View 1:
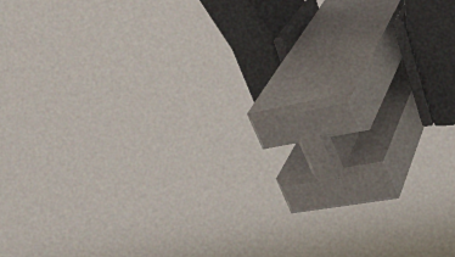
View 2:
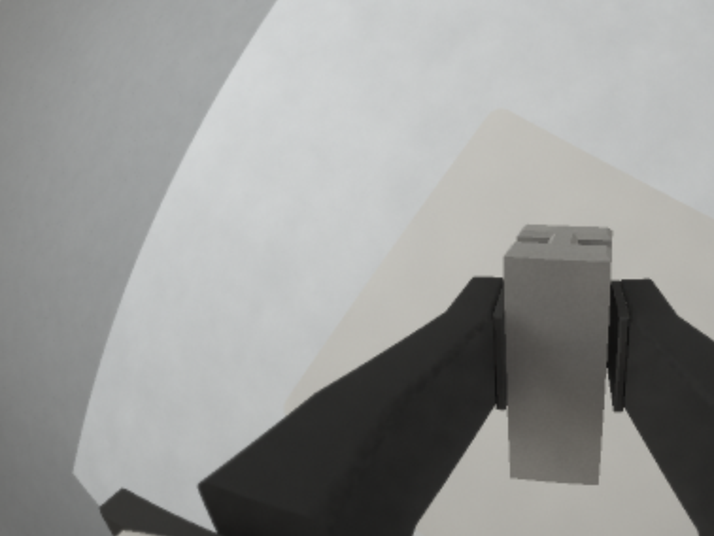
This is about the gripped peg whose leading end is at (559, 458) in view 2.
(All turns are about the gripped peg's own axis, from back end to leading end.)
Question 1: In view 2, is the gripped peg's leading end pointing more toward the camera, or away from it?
Away
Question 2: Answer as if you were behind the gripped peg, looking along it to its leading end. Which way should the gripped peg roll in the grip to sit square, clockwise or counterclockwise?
Counterclockwise
